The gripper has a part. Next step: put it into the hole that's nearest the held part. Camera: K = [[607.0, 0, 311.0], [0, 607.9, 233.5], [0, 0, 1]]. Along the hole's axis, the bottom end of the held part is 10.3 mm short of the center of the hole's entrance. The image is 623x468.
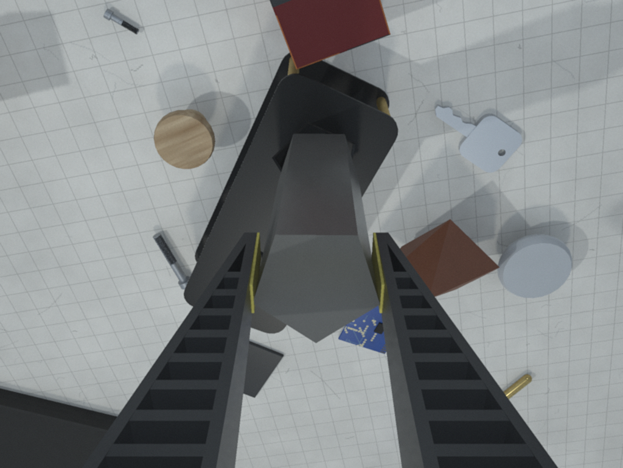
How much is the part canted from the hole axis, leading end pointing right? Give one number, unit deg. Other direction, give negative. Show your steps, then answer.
Leading end at [318, 167]
50 mm back along its center line: [317, 206]
If it were straight, that would be at [320, 224]
The difference has a component of 1.9 px left
At about 2.62 px/mm, that's 1.9 / 2.62 = 0.7 mm
Its back end leans asin(0.7 / 50) = 1° that way, so its leading end points right
Final answer: 1
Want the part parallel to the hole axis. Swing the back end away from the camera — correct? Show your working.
Leading end at [318, 167]
50 mm back along its center line: [317, 206]
If it were straight, that would be at [320, 224]
The difference has a component of 16.6 px towards the camera
At about 2.27 px/mm, that's 16.6 / 2.27 = 7.3 mm
Its back end leans asin(7.3 / 50) = 8° that way, so its leading end points away from the camera
Final answer: Yes
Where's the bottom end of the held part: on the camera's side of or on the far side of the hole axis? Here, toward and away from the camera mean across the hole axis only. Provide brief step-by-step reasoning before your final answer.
Leading end at [318, 167], hole at [315, 163]
Gap along the axis ≈ 10.3 mm
Pushed straight in, it lands at [318, 158]
Its miss has a component of 4.9 px towards the camera
Scale that way ≈ 1.94 px/mm
Offset = 4.9 / 1.94 = 2.5 mm
Final answer: Camera's side
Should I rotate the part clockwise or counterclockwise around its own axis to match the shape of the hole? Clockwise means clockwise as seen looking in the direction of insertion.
Clockwise
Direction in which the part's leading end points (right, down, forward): [0.02, -0.40, 0.92]
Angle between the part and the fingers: 8 deg
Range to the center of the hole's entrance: 28.8 cm
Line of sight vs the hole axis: 25 deg
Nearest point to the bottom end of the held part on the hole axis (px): [316, 172]
